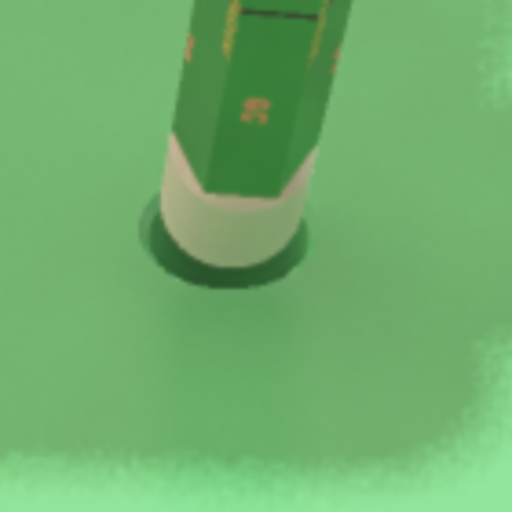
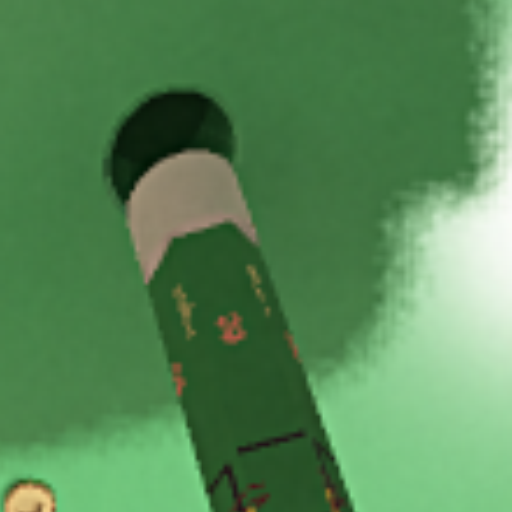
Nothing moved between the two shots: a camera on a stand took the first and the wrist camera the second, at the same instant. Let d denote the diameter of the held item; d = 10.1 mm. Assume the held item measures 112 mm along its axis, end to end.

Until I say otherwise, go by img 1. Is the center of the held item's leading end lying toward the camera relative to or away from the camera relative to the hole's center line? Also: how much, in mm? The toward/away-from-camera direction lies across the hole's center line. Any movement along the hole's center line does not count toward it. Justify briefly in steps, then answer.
Leading end at (230, 206), hole at (228, 229)
Gap along the axis ≈ 4.2 mm
Pushed straight in, it lands at (228, 252)
Its miss has a component of 23.6 px toward the camera
Scale that way ≈ 9.18 px/mm
Offset = 23.6 / 9.18 = 2.6 mm
Answer: toward, 2.6 mm

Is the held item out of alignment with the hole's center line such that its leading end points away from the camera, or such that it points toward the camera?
away

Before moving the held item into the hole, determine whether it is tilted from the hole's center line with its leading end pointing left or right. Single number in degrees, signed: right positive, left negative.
-4
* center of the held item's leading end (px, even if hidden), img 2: (179, 194)
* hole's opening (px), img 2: (171, 158)
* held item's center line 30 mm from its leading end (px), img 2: (249, 412)
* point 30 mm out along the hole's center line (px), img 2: (196, 227)
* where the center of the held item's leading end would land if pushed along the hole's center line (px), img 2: (176, 185)

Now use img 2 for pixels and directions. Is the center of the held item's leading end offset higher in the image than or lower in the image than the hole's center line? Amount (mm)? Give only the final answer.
lower, 2.4 mm

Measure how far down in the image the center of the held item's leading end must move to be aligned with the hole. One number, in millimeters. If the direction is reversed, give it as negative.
-2.4
